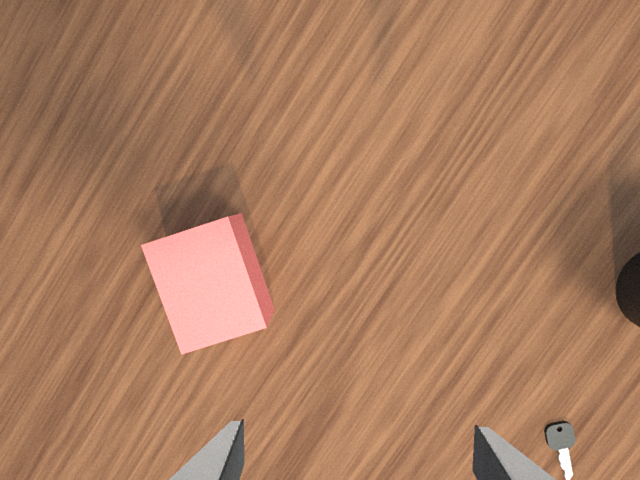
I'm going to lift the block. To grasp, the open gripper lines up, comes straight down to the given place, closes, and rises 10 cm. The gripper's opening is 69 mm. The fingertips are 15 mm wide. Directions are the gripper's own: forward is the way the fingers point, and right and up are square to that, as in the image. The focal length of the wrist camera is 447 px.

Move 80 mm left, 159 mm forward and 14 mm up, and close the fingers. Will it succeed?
Yes.

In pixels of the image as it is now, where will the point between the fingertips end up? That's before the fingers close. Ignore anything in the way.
(220, 285)

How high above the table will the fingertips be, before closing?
14 mm
